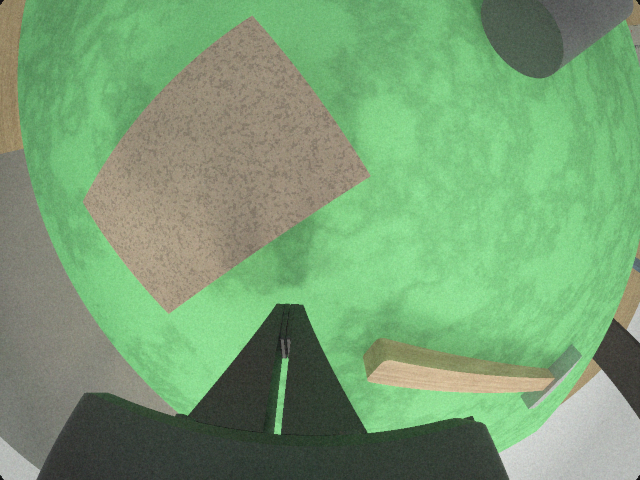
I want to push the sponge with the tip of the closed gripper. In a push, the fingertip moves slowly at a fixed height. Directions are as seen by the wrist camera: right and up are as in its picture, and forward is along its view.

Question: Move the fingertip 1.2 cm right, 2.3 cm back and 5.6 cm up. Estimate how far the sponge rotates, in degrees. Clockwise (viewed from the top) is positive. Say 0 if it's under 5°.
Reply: -20
